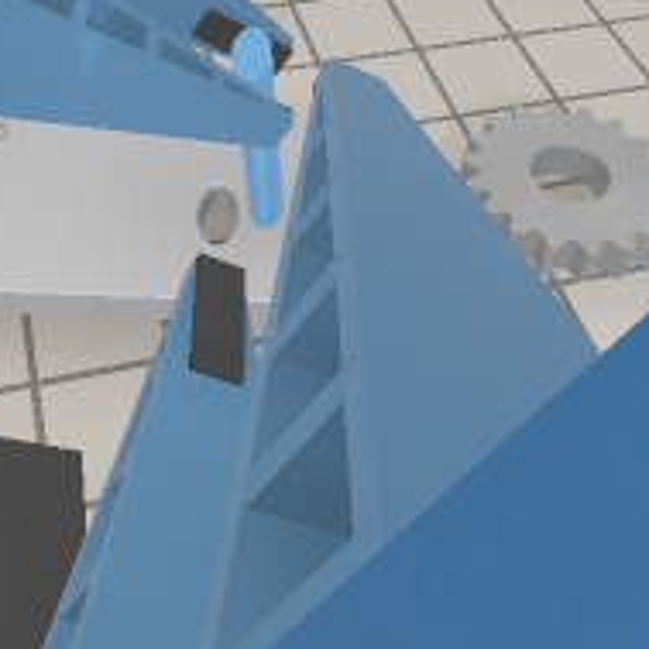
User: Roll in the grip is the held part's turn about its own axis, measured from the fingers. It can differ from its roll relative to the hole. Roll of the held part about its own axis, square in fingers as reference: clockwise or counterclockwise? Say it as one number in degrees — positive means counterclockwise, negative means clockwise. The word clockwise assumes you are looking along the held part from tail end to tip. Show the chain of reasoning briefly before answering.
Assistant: Across its tip, its midline runs from (248, 200) to (283, 199)
Square in the fingers, that would run from (248, 200) to (283, 199)
So it's rolled about 0°
Answer: 0

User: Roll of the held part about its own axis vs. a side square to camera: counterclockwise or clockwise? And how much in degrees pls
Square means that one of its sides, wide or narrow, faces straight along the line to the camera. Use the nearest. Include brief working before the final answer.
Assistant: Across its tip, its midline runs from (248, 200) to (283, 199)
Square to the camera, that would run from (248, 202) to (283, 198)
So it's rolled about 5° clockwise
Answer: 5° clockwise
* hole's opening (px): (218, 212)
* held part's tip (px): (266, 200)
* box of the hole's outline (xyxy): [199, 184, 237, 242]
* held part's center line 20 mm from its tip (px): (257, 115)
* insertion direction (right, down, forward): [-0.02, 0.70, 0.71]
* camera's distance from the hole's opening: 19.0 cm
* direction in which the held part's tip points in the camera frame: [0.09, 0.71, 0.70]
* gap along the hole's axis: 4.7 mm
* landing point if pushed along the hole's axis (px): (265, 218)
